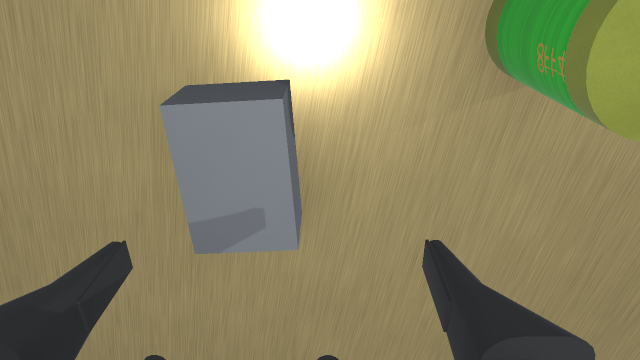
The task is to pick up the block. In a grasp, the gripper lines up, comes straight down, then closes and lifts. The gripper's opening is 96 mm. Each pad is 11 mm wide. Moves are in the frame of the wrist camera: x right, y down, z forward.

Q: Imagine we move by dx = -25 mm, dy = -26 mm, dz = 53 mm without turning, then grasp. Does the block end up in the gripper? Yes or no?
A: No

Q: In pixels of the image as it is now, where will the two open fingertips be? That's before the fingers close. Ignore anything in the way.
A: (128, 176) and (338, 174)

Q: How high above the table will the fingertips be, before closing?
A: 39 mm
